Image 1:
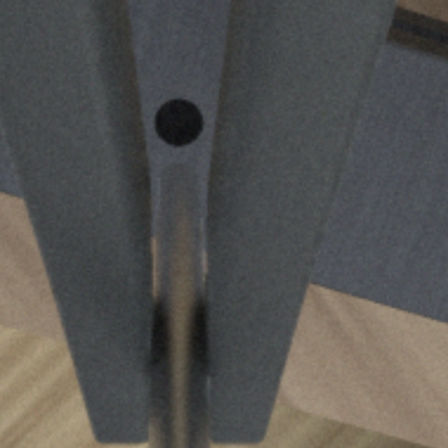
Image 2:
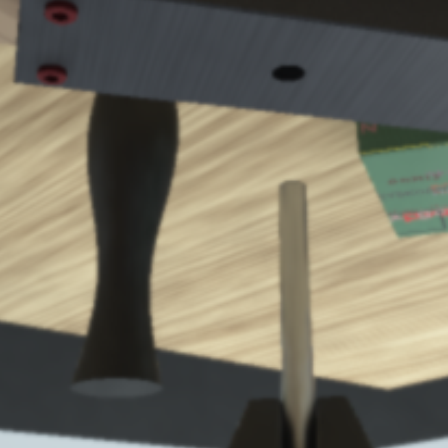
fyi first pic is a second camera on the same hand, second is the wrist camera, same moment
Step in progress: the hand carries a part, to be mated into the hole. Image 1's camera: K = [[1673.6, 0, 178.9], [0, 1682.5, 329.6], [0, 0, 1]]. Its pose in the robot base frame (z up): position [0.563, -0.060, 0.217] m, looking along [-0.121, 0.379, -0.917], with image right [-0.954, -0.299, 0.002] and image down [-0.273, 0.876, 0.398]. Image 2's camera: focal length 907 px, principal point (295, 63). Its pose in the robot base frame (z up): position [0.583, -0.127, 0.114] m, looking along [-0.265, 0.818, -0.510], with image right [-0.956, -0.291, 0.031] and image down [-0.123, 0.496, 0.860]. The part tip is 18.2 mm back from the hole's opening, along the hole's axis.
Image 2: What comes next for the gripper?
It's lined up and straight, so slide it straight in.
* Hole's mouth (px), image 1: (178, 122)
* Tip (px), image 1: (179, 181)
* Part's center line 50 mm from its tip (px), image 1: (179, 408)
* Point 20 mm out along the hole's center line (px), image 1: (179, 182)
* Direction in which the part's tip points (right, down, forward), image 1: [0.00, -0.39, 0.92]
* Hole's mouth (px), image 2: (288, 73)
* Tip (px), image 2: (292, 184)
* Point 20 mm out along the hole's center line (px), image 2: (292, 195)
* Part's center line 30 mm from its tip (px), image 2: (298, 404)
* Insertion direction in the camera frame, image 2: [-0.03, -0.86, 0.51]
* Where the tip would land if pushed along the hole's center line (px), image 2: (288, 75)
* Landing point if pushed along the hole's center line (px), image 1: (179, 127)
